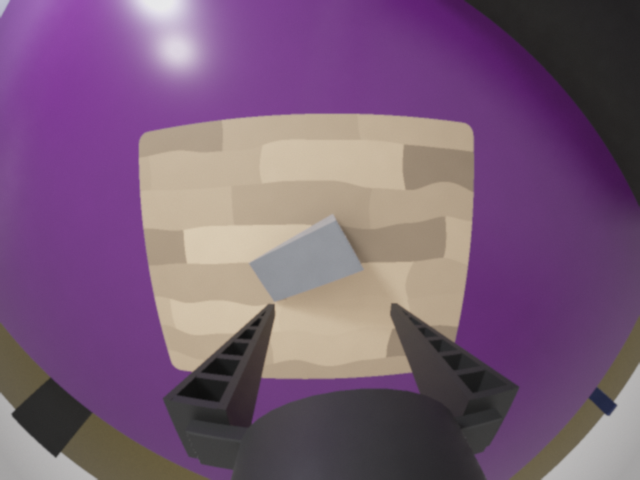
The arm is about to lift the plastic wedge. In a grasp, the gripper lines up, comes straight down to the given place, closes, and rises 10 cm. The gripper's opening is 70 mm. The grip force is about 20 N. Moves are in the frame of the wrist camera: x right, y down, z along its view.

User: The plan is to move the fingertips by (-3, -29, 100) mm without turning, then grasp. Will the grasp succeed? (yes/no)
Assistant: no
